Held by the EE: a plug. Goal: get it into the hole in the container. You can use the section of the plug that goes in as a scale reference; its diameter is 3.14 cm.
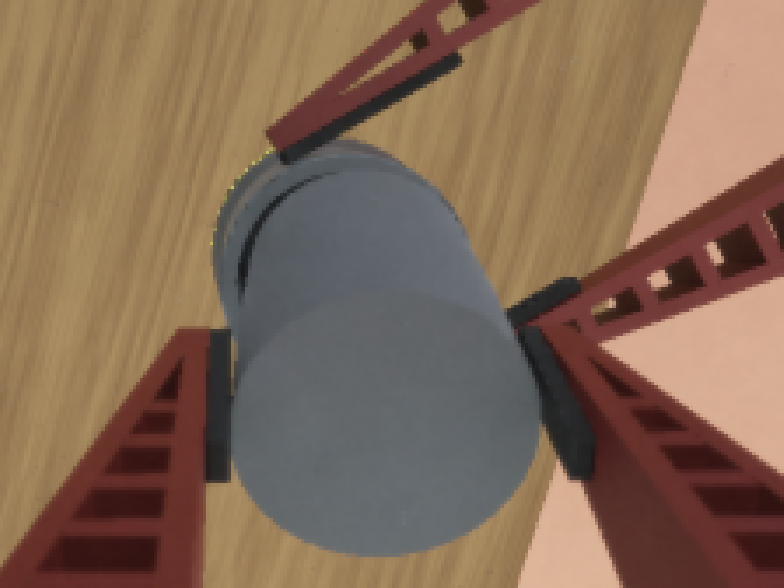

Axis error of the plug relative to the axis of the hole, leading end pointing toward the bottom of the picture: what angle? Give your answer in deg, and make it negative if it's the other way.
-20.2
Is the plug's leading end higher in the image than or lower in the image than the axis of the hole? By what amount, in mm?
3.6 mm higher
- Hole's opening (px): x=347, y=282
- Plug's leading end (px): x=358, y=271
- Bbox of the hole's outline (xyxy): [237, 171, 457, 390]
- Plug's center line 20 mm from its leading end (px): x=370, y=345
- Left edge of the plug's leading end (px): x=250, y=271
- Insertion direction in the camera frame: [0.02, -0.18, 0.98]
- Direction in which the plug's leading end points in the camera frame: [0.01, -0.51, 0.86]
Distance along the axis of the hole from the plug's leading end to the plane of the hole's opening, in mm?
Unclear when looking along the axis: probably 4 to 26 mm. A look from the side would help.
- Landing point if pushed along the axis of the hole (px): x=347, y=257
